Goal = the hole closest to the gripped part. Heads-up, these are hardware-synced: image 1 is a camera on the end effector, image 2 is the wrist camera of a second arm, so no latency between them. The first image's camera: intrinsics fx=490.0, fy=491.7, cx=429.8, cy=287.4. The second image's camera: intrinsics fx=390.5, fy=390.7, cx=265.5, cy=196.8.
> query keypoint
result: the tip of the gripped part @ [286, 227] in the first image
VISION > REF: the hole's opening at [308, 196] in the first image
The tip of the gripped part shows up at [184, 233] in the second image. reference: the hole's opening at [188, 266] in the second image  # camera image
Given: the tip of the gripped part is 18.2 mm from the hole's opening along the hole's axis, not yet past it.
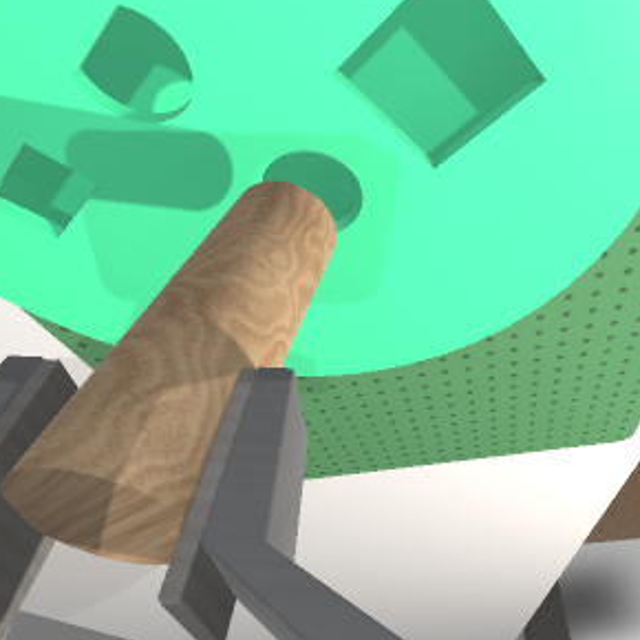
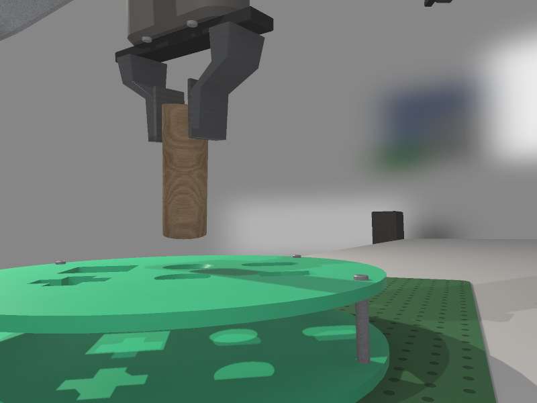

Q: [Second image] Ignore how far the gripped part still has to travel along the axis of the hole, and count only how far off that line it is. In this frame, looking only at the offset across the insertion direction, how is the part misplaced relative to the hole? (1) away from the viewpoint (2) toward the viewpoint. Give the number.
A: 2
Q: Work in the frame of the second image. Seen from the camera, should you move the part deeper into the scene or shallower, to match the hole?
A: Deeper
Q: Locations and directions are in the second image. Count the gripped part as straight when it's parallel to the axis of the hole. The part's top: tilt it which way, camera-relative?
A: Away from the camera.
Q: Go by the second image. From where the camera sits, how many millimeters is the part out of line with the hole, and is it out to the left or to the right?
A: 2 mm, to the left
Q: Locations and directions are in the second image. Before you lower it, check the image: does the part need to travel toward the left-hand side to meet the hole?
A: No
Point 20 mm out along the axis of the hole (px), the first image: [300, 249]
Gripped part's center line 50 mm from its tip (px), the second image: [185, 139]
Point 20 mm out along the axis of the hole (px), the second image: [188, 230]
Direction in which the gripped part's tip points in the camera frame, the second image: [-0.04, 0.99, 0.16]
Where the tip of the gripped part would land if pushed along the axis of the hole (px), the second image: [184, 267]
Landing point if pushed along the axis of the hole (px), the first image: [295, 179]
